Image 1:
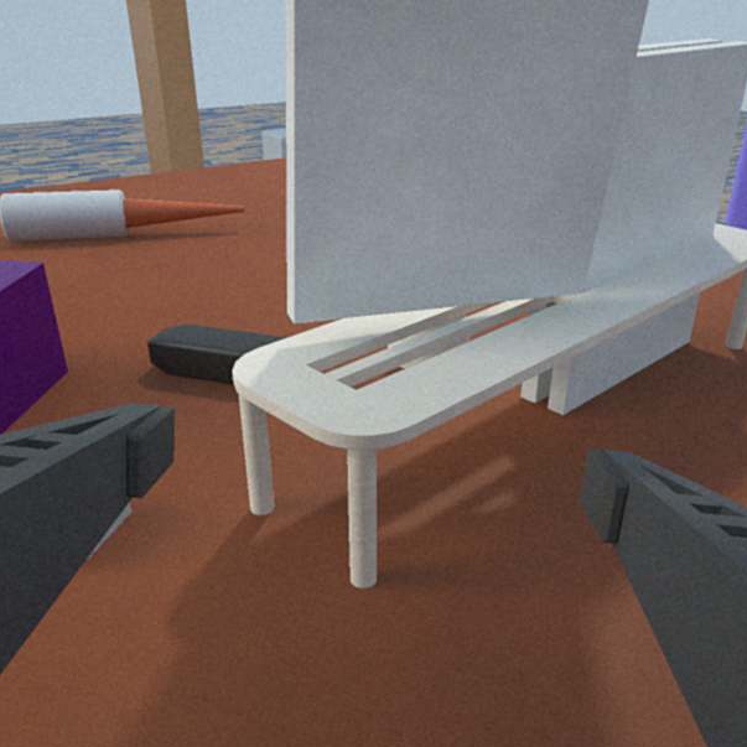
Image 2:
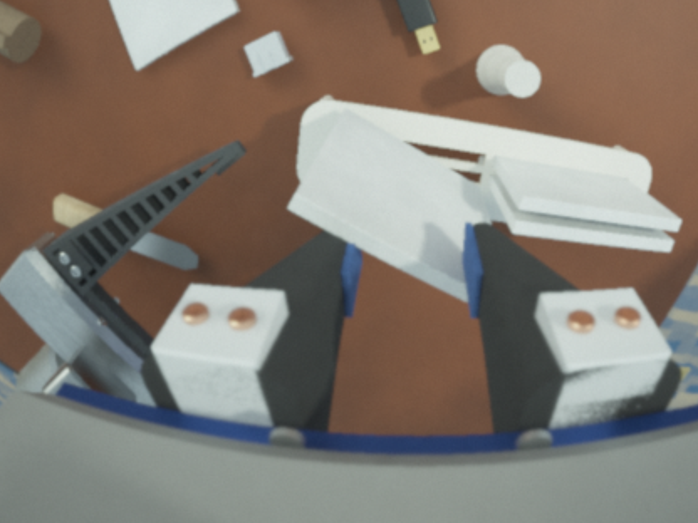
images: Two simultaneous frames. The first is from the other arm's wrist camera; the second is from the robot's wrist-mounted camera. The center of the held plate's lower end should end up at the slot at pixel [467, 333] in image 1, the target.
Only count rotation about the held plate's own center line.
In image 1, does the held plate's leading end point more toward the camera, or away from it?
away
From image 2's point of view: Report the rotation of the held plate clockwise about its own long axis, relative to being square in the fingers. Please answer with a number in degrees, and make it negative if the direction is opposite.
32
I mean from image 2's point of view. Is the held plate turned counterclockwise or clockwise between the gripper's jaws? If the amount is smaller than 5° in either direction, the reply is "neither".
clockwise
